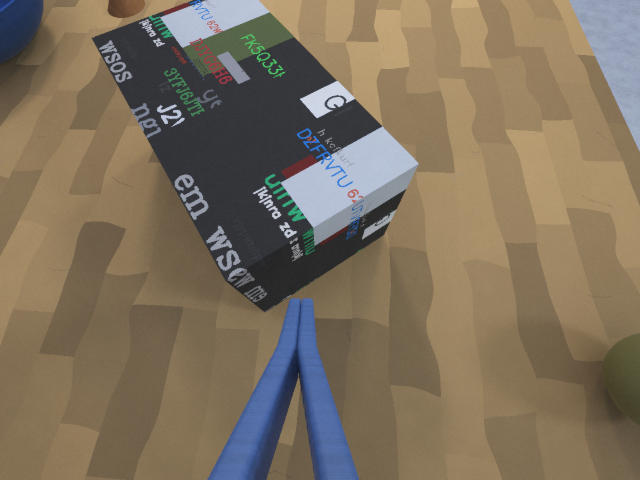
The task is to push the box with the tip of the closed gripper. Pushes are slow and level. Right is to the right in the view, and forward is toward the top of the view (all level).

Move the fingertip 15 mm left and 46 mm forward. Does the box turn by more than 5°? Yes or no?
No
